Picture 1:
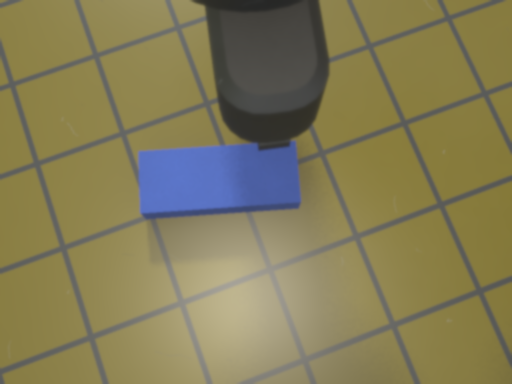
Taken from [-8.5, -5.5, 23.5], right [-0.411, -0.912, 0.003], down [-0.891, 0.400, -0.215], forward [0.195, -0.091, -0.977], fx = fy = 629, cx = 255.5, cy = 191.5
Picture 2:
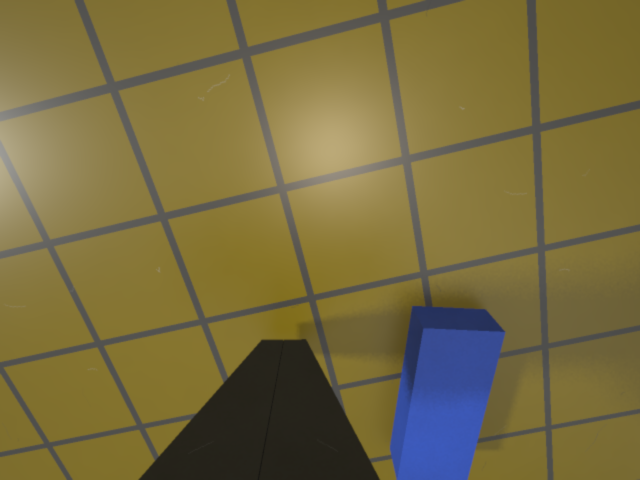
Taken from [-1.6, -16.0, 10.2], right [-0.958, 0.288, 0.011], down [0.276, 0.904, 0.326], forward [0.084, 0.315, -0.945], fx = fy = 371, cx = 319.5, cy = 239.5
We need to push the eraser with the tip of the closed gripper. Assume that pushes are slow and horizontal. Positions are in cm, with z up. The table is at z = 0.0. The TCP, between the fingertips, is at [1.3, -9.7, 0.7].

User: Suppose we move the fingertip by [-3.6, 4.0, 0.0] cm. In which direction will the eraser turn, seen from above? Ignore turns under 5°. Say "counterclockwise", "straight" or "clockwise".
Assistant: counterclockwise

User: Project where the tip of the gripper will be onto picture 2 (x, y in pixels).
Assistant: [426, 424]

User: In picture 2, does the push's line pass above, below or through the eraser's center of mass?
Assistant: Below it
